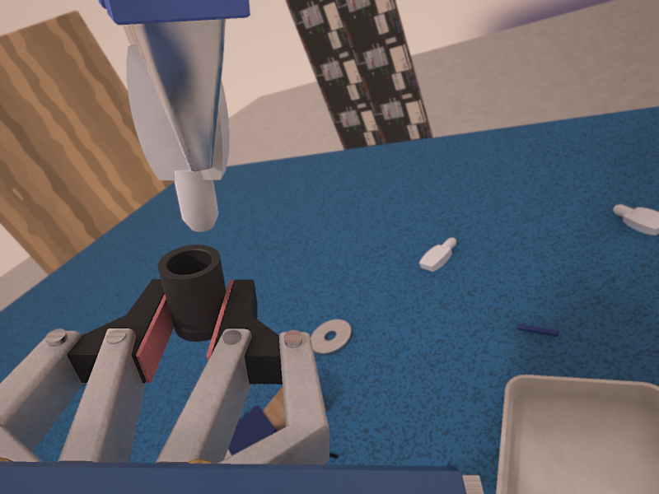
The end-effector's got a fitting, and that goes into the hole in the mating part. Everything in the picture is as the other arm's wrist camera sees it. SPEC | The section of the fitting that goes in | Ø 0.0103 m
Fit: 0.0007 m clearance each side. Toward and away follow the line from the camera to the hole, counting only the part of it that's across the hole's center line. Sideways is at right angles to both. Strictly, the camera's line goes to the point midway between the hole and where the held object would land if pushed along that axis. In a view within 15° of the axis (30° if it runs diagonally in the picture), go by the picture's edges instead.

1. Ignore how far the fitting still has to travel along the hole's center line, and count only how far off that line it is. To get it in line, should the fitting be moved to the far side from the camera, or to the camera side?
To the camera side, 13 mm.
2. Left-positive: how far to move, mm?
5 mm
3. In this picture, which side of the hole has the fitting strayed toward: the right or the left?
It has strayed toward the right.
